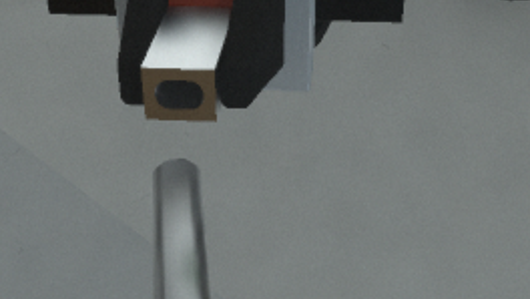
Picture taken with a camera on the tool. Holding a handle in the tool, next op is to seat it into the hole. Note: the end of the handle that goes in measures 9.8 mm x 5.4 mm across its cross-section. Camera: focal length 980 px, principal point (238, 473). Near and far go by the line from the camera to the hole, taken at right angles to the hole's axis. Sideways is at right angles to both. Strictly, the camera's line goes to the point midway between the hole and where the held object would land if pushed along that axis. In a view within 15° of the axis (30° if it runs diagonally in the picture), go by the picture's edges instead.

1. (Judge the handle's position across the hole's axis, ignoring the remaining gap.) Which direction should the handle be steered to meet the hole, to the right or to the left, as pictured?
It should be steered to the left.
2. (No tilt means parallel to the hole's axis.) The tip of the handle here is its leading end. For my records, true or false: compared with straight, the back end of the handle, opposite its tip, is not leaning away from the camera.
True
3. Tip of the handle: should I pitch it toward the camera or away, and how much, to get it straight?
Toward, 5°
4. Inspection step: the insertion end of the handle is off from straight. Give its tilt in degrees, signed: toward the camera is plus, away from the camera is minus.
-5°
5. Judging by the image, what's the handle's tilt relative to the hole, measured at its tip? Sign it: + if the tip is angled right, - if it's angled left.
-10°
